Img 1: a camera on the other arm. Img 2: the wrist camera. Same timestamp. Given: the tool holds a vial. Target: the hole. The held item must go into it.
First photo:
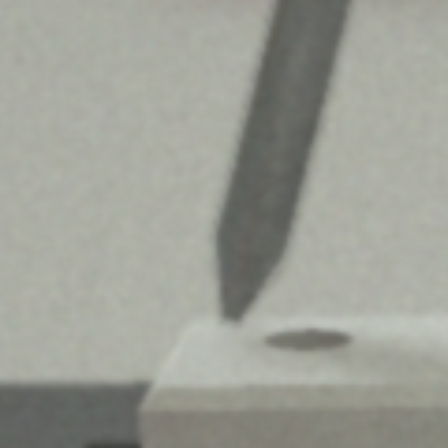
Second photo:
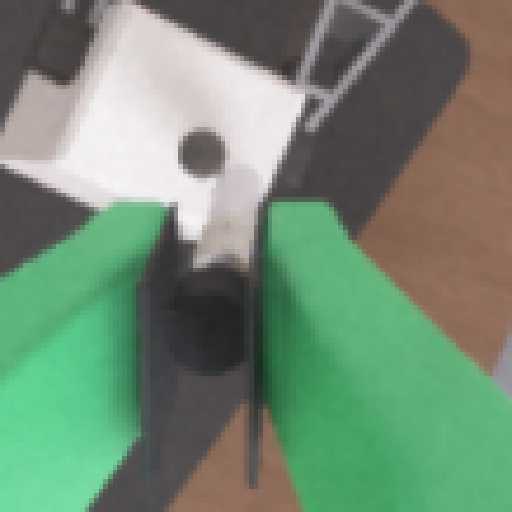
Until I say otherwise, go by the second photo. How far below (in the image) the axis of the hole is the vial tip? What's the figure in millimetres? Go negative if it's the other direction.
4.2
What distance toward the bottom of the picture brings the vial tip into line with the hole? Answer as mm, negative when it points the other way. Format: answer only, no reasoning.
-4.2
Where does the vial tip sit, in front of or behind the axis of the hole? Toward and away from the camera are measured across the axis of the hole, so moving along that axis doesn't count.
behind
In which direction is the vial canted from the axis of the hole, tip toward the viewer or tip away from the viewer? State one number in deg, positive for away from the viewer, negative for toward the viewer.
23
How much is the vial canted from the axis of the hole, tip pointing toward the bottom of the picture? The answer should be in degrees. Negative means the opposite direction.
-12
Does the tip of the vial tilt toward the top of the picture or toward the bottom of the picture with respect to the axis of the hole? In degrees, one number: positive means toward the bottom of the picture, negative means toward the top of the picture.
-12
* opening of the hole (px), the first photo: [308, 339]
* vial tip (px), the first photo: [228, 326]
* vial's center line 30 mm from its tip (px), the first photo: [302, 43]
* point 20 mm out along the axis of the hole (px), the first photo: [301, 135]
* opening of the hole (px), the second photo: [202, 153]
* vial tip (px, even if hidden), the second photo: [242, 179]
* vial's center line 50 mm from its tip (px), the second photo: [226, 251]
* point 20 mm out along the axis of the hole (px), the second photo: [241, 154]
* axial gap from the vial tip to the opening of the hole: 1.2 mm
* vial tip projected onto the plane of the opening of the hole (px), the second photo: [240, 179]
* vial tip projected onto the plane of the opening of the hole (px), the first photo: [229, 337]
